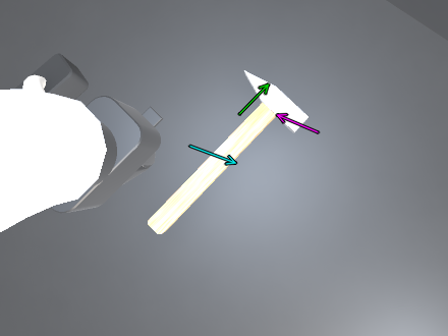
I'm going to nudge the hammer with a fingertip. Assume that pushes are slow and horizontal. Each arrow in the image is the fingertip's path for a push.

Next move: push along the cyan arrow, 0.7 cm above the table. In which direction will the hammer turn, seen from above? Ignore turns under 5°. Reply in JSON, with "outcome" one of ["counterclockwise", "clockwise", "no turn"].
{"outcome": "counterclockwise"}
